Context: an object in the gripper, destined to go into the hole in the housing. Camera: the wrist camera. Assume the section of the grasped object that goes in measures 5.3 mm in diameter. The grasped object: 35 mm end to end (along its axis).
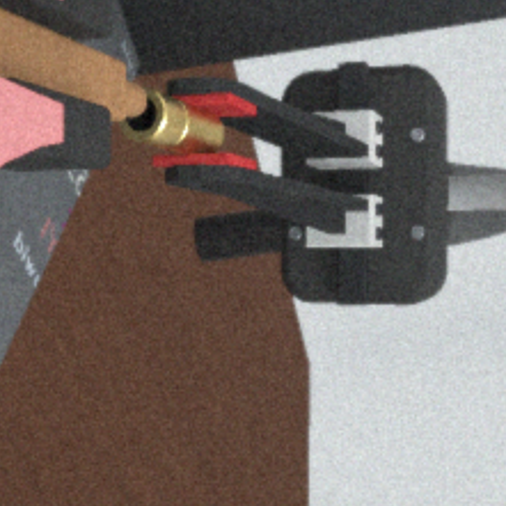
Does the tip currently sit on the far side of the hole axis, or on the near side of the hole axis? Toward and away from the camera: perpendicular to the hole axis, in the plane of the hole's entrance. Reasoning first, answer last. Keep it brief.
Tip at (132, 100), hole at (140, 114)
Gap along the axis ≈ 10.7 mm
Pushed straight in, it lands at (166, 112)
Its miss has a component of 23.7 px to the near side
Scale that way ≈ 5.23 px/mm
Offset = 23.7 / 5.23 = 4.5 mm
=> Near side
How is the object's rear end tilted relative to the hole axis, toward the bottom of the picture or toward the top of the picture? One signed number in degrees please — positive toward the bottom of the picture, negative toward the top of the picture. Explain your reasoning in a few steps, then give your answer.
Tip at (132, 100)
20 mm back along its center line: (50, 71)
If it were straight, that would be at (50, 71)
The difference has a component of 0.3 px toward the top of the picture
At about 7.68 px/mm, that's 0.3 / 7.68 = 0.0 mm
Its rear end leans asin(0.0 / 20) = 0° that way
=> 0
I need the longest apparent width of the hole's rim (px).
35 px
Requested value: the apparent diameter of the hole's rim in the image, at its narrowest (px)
31 px
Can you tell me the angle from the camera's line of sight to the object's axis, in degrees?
33 degrees
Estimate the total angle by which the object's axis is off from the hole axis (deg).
0 degrees
